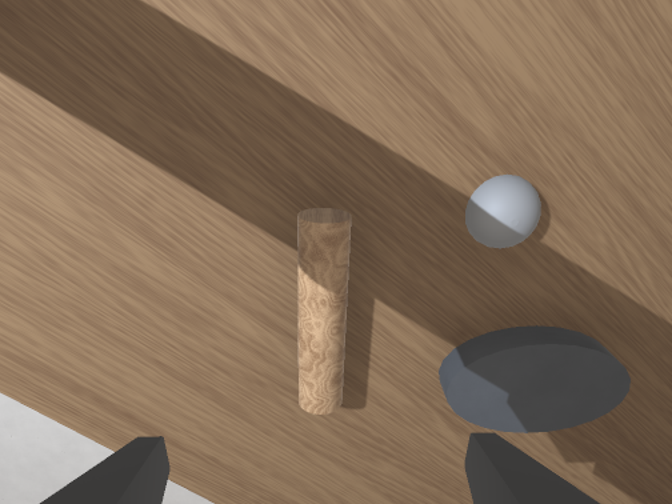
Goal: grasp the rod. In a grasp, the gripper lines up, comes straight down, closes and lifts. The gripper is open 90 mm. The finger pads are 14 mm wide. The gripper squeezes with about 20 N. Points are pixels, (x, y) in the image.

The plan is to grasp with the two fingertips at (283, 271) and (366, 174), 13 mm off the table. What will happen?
It slips out as the fingers close.
